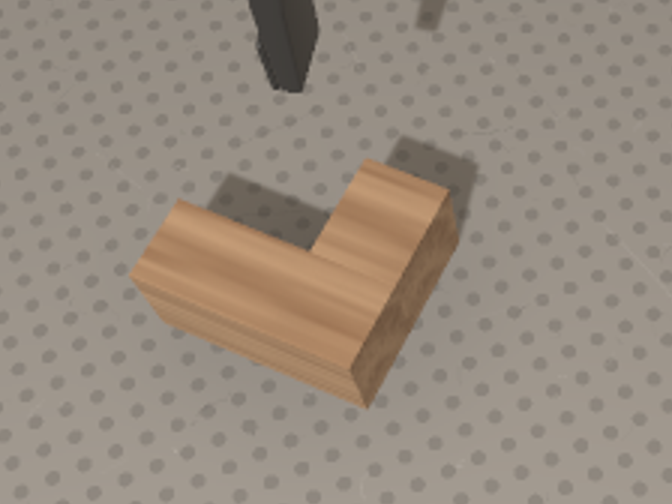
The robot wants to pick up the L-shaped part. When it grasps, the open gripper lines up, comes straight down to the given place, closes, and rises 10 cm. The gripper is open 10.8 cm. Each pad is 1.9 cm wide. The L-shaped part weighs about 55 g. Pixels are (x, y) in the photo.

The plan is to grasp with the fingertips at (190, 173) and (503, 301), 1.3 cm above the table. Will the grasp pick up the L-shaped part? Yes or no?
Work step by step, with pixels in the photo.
Way in: clear.
The fingers overlap it by 1.9 cm from their tips.
Width at the pads: 2.8 cm
Once gripped, the pads press on it head-on.
Weight: about 55 g
Center of mass: (311, 286), 2.5 cm horizontally from the middle of where it's gripped
The pads can hold that.
Answer: Yes
